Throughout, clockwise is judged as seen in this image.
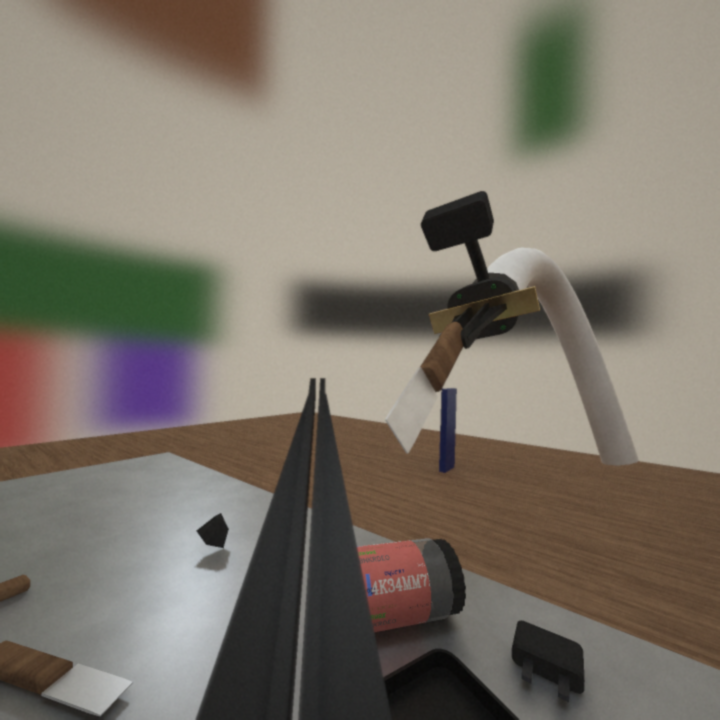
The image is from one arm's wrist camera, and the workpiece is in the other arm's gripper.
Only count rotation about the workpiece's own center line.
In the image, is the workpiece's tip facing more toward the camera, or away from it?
toward
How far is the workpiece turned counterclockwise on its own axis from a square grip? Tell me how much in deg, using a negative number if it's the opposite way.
+9.5
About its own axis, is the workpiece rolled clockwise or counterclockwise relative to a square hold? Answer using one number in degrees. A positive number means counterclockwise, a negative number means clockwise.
+9.5
